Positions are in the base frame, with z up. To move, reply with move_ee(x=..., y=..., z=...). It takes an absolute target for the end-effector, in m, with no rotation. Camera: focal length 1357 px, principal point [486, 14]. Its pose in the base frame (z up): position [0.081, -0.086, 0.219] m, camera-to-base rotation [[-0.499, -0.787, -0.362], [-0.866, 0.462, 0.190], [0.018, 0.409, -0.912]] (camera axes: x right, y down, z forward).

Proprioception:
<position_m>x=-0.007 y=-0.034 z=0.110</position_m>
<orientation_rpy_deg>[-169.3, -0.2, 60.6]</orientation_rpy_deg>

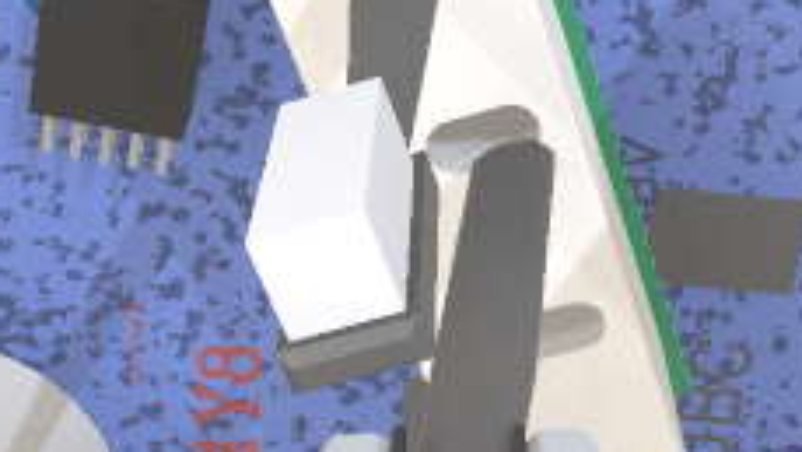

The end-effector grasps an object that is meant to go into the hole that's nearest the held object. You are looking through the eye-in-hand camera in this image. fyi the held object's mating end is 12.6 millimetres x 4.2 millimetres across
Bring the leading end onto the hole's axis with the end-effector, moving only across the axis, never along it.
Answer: move_ee(x=-0.003, y=-0.031, z=0.110)
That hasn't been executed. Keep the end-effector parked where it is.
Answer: move_ee(x=-0.007, y=-0.034, z=0.110)
